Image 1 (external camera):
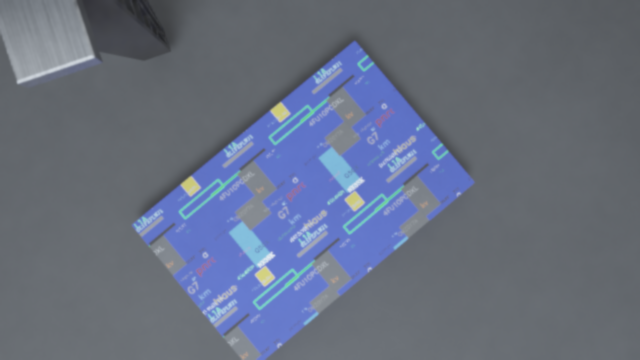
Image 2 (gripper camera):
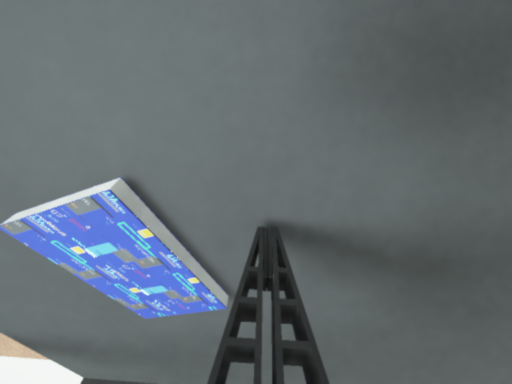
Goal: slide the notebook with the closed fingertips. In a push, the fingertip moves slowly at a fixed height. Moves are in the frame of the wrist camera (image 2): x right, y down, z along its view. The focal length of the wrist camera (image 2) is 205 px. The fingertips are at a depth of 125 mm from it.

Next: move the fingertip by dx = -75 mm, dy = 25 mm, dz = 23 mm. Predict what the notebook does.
It slides along with almost no turn.

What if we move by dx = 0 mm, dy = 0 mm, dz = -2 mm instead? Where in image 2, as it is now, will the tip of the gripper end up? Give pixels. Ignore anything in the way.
[267, 235]

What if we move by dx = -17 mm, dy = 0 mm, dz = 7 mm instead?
[239, 232]

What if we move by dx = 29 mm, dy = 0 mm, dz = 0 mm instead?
[315, 234]
